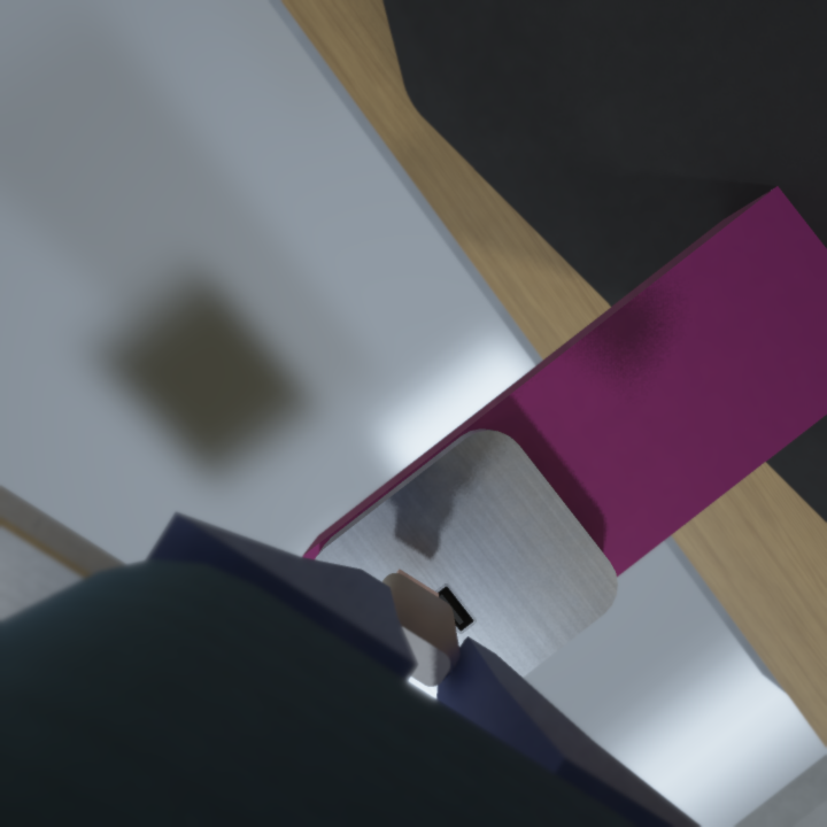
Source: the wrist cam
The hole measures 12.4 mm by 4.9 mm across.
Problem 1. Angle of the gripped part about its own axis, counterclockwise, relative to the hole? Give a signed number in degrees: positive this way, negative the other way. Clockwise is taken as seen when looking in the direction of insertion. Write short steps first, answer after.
Across its leading end, its midline runs from (394, 575) to (434, 600)
Matched to the hole, that would run from (399, 569) to (428, 606)
So it's rolled about 20° counterclockwise
=> 20
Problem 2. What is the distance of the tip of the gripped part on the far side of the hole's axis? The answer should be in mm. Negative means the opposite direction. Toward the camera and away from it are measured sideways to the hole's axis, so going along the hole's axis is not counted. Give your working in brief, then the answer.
Leading end at (414, 588), hole at (453, 608)
Gap along the axis ≈ 10.5 mm
Pushed straight in, it lands at (414, 576)
Its miss has a component of 36.8 px closer to the camera
Scale that way ≈ 3.65 px/mm
Offset = 36.8 / 3.65 = 10.1 mm
=> -10.1
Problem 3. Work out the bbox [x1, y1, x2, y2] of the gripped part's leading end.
[389, 568, 438, 608]
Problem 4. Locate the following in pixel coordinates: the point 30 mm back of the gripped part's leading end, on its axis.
(413, 636)
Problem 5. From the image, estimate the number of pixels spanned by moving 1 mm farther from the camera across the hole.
3.7
